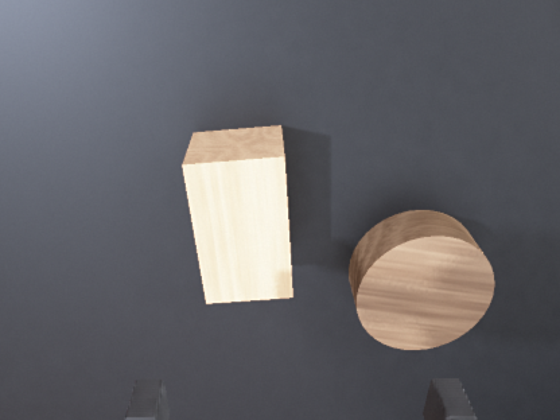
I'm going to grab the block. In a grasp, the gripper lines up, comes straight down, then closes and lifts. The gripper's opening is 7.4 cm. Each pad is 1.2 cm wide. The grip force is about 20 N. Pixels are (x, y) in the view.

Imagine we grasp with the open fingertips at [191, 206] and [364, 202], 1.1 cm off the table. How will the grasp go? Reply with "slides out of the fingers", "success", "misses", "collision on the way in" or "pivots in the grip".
success
